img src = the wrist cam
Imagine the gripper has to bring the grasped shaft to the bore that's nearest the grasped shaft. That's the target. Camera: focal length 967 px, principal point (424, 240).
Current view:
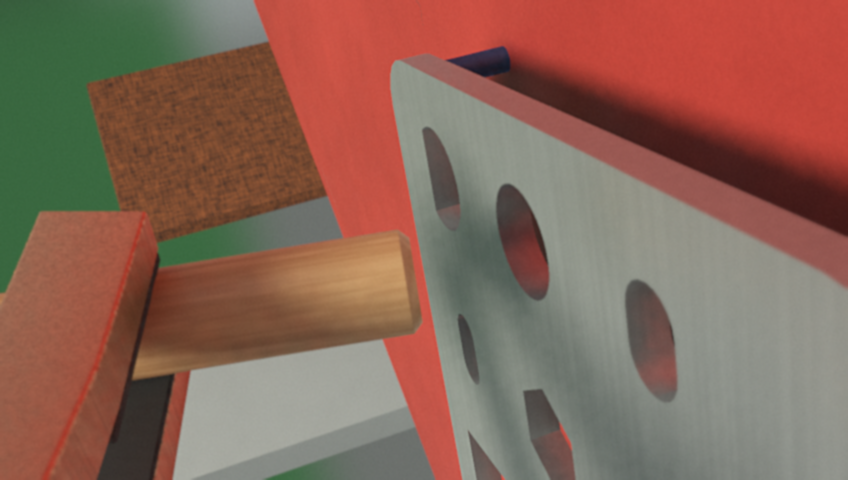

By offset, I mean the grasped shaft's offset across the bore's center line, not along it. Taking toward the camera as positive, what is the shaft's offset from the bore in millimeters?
-1 mm
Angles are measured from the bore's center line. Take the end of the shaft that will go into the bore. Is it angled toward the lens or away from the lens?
Toward the lens
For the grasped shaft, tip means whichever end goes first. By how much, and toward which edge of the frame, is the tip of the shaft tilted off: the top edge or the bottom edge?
7.7° toward the bottom edge
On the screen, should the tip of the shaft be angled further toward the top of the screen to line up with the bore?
Yes
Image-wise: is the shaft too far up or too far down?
Too far down
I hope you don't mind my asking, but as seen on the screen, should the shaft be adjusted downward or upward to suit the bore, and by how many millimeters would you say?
Upward, 1 mm
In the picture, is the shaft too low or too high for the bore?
It's too low in the picture.
